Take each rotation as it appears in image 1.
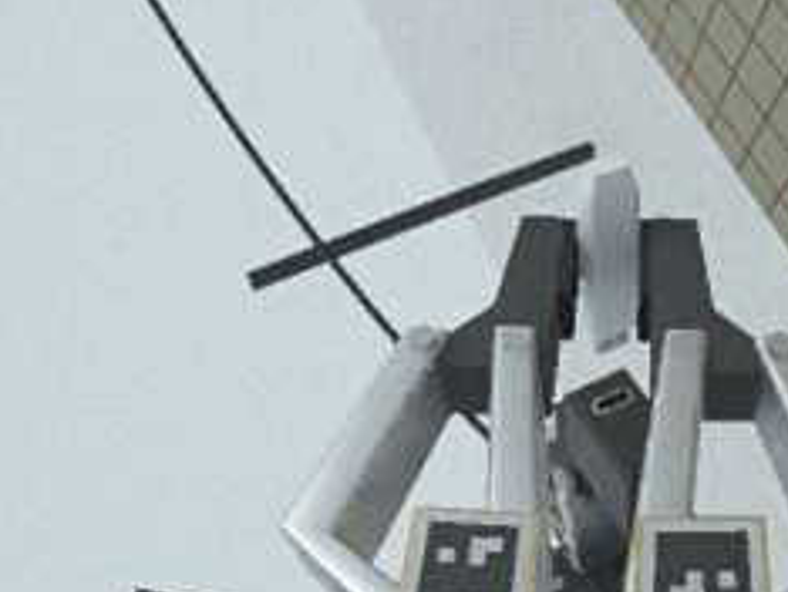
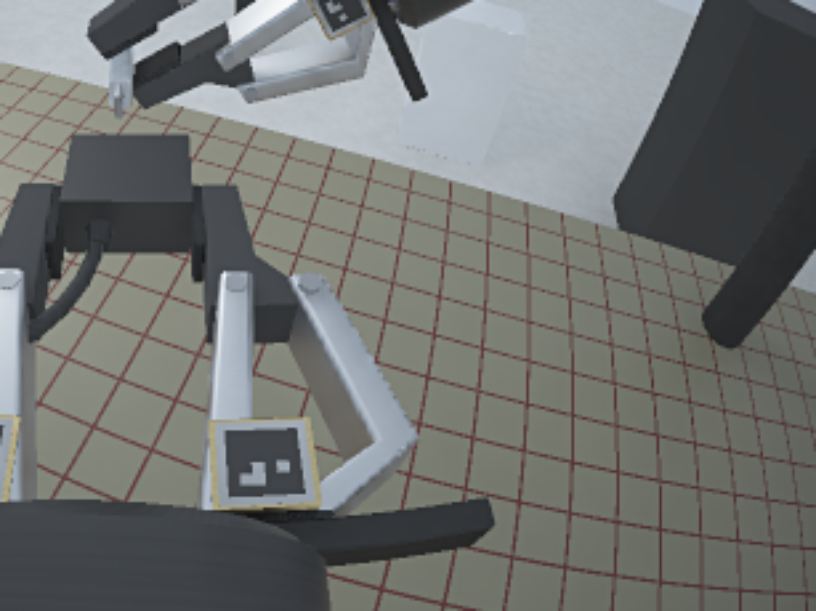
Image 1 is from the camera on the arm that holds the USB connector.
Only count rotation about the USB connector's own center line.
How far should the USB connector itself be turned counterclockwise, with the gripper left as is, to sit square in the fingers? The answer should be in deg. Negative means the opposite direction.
-31
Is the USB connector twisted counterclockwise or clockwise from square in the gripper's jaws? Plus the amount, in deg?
Counterclockwise, 31 degrees
